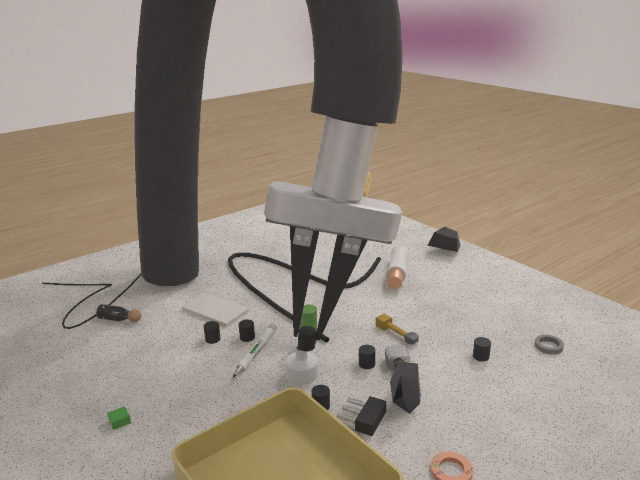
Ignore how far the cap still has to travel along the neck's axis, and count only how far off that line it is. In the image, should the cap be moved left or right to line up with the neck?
Left
